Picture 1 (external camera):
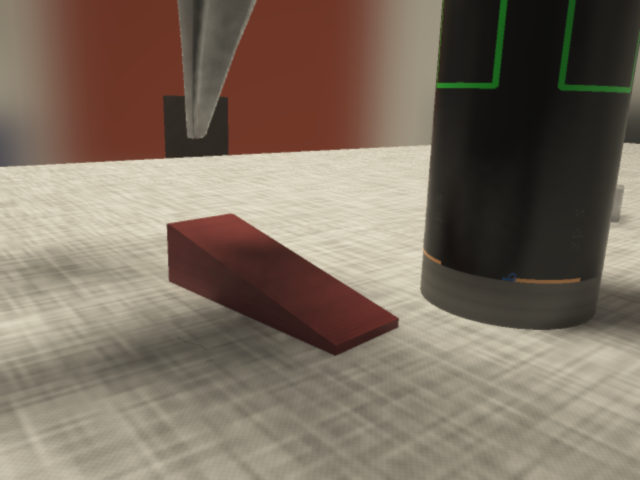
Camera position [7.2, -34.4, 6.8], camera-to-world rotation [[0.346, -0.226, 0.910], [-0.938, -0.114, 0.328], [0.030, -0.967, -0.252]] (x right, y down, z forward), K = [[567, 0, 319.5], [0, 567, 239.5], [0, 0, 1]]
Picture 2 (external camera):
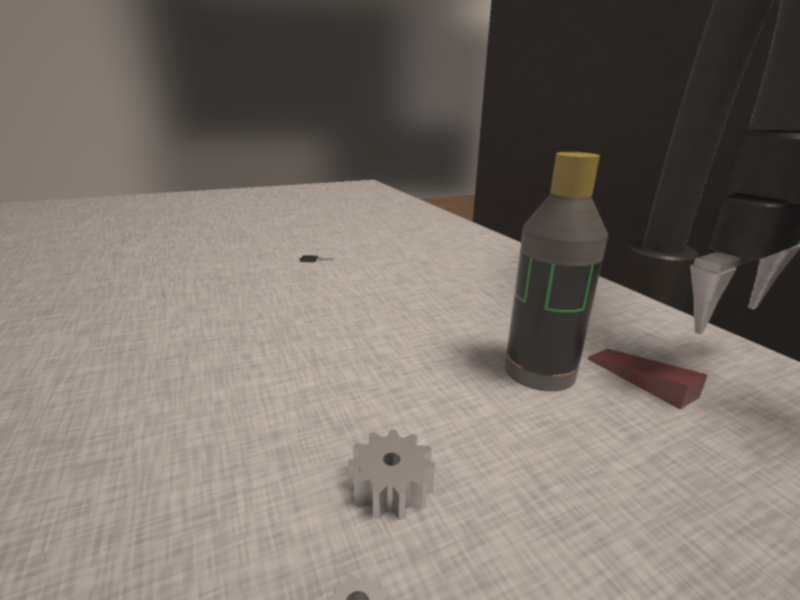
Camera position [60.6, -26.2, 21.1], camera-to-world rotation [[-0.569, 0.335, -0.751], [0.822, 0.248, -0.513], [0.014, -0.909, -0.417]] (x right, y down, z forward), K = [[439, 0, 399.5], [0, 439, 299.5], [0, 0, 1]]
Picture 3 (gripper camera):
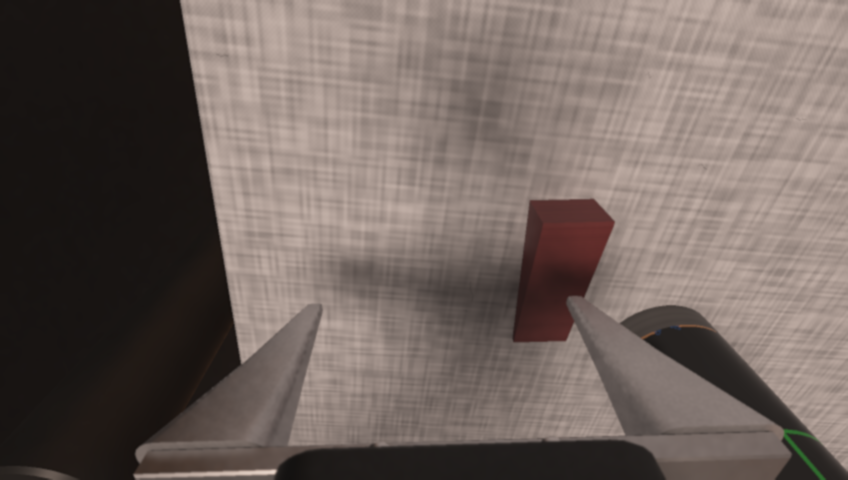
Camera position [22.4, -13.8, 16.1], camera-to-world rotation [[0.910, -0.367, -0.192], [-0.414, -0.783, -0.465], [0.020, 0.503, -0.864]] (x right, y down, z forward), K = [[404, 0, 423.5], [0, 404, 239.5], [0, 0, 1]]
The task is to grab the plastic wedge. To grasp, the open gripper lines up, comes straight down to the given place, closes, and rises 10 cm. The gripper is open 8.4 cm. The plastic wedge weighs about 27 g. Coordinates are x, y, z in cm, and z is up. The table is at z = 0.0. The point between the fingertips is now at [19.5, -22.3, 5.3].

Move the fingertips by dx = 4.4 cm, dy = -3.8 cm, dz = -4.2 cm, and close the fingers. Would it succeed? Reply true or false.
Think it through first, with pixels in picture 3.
Open fingertips: [467, 274] and [650, 269]
Their height above the table: 1.1 cm
Way in: clear.
The fingers overlap it by 0.5 cm from their tips.
Width at the pads: 2.8 cm
Once gripped, the pads press on it head-on.
Weight: about 27 g
Center of mass: [556, 266], 0.1 cm horizontally from the middle of where it's gripped
The pads can hold that.
Answer: true
